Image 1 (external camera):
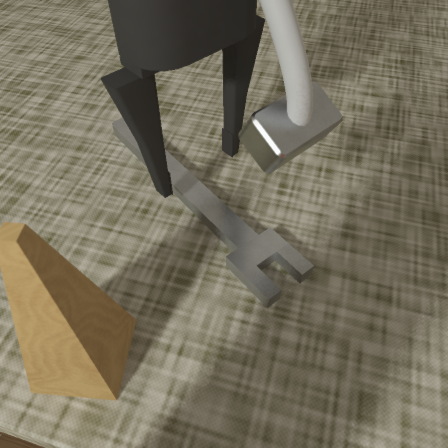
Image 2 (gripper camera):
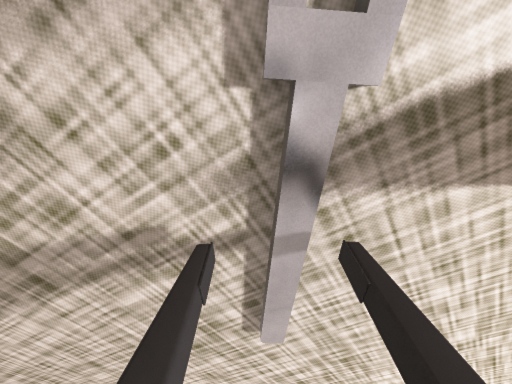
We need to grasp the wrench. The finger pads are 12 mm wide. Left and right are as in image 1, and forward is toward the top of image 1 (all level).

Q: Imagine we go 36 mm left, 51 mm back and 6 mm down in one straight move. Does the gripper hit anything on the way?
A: No
